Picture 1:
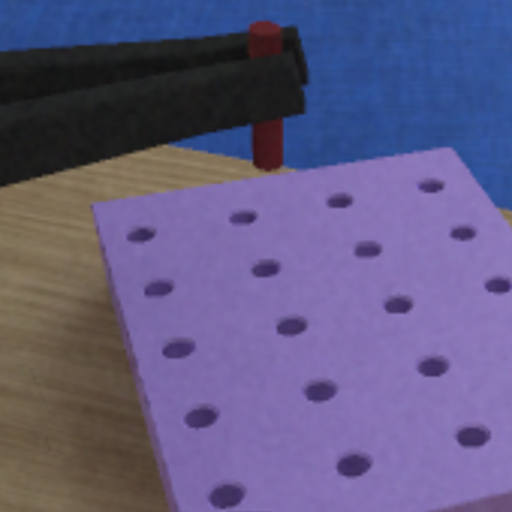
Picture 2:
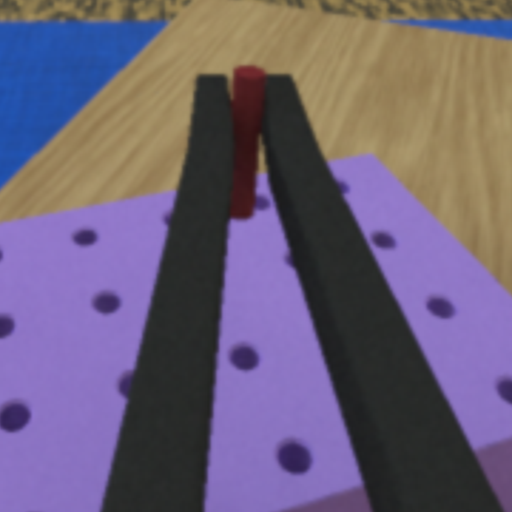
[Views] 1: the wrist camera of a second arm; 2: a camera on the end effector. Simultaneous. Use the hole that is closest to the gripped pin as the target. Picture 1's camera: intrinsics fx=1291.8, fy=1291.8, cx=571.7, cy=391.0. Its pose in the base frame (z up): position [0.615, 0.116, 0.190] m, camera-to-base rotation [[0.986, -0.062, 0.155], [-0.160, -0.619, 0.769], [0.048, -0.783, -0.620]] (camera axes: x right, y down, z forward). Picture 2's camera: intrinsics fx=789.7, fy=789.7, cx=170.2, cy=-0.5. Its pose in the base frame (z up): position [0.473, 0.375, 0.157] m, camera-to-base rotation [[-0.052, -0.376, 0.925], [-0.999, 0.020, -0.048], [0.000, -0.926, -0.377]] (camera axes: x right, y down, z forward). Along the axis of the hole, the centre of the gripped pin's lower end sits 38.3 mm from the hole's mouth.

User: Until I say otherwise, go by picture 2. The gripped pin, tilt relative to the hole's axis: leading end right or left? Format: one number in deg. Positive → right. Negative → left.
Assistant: -2
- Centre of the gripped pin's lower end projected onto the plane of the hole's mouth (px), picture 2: (233, 361)
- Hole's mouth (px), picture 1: (290, 325)
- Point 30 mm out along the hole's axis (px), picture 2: (250, 241)
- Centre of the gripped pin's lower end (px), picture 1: (267, 163)
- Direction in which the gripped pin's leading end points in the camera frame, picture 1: [-0.13, 0.76, 0.64]
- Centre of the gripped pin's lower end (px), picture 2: (239, 211)
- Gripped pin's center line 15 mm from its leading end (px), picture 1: (266, 96)
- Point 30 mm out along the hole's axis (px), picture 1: (277, 205)
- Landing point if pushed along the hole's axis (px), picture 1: (284, 318)
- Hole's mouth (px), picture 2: (245, 356)
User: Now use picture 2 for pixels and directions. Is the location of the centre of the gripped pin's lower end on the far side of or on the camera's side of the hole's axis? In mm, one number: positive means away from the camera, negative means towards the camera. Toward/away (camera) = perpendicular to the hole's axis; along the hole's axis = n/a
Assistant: -1.7
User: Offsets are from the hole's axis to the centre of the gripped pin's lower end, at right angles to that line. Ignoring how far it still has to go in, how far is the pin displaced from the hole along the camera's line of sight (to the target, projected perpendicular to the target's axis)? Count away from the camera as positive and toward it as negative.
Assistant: -1.7 mm
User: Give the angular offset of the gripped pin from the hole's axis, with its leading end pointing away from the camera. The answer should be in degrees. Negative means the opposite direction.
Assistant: -5
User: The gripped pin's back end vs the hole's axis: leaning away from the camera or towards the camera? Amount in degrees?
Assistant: 5° away
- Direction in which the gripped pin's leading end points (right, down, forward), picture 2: [-0.04, 0.95, 0.30]
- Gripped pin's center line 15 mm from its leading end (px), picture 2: (244, 141)
